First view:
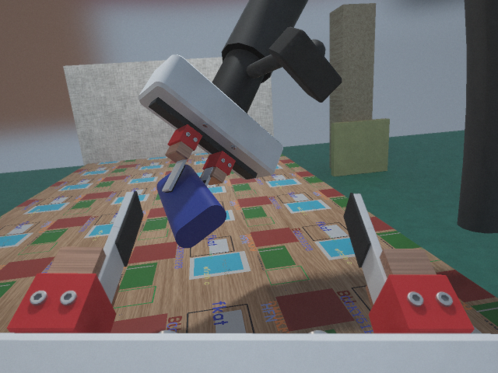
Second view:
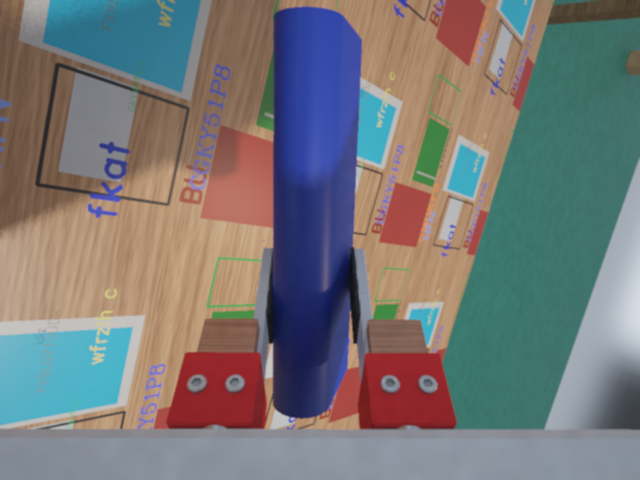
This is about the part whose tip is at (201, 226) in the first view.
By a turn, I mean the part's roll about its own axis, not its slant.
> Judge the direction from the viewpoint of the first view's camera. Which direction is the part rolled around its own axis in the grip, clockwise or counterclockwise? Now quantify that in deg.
17° clockwise
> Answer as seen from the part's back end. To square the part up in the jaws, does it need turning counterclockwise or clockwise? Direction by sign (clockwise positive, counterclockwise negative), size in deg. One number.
17
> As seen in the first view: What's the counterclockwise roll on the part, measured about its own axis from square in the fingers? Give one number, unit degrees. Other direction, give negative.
-17
